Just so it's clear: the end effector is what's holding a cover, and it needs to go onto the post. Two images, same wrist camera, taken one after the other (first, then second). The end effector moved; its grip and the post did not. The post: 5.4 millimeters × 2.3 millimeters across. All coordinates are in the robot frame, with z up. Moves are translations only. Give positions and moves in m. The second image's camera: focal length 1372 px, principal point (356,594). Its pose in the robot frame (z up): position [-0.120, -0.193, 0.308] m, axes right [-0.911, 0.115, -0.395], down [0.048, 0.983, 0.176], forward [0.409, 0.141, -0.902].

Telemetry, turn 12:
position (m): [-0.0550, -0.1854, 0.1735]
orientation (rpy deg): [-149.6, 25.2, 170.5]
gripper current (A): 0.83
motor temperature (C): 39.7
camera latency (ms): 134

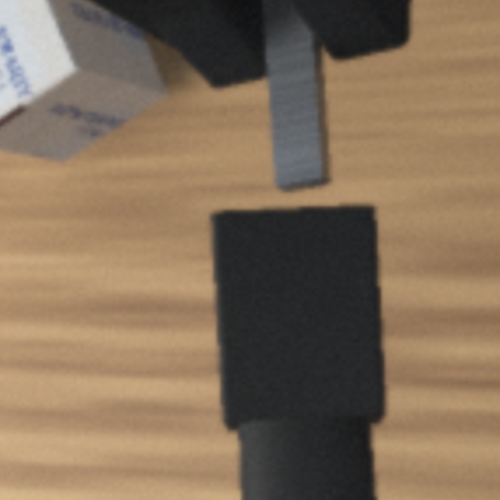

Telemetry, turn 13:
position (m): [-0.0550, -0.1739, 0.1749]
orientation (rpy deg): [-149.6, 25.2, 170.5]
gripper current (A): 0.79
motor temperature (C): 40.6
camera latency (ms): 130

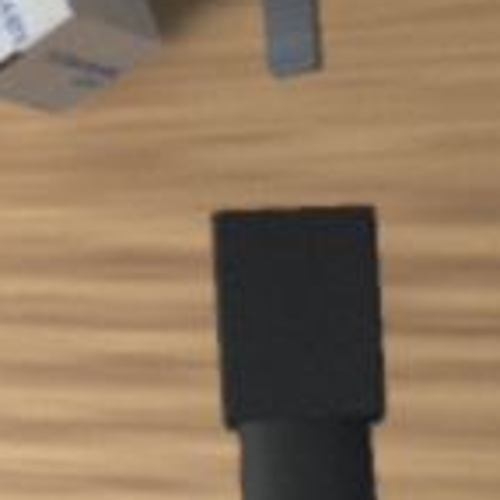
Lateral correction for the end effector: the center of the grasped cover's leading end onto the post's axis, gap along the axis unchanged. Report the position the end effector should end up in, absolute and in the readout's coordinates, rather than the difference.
[-0.0578, -0.1742, 0.1778]

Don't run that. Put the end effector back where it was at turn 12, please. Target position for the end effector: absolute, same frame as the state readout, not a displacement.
[-0.0550, -0.1854, 0.1735]

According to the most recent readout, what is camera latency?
130 ms
